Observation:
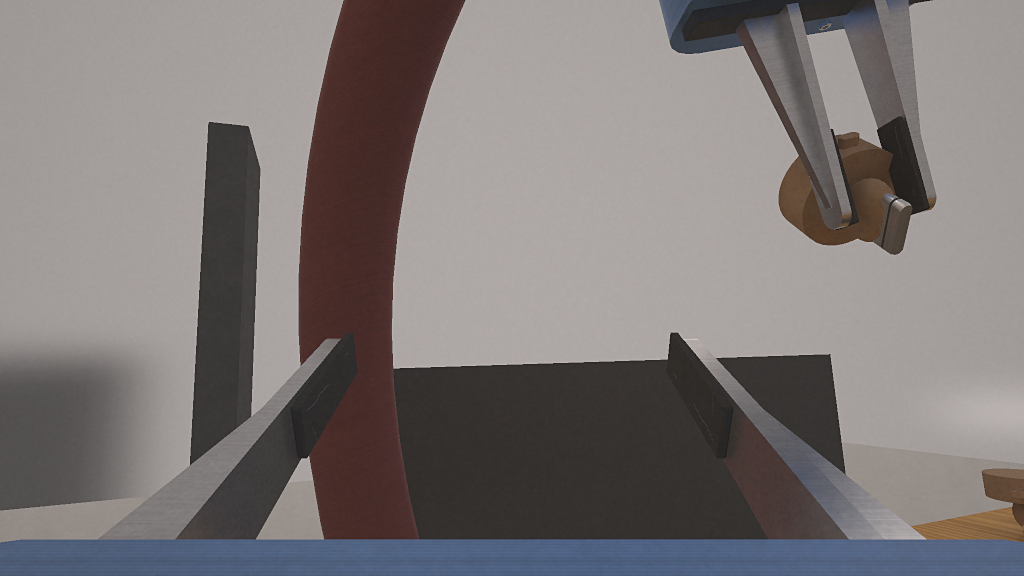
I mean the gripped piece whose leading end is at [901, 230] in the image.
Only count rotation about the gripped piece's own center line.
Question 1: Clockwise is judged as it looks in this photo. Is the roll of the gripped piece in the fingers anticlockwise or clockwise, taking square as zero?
anticlockwise
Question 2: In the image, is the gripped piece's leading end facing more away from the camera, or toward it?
toward
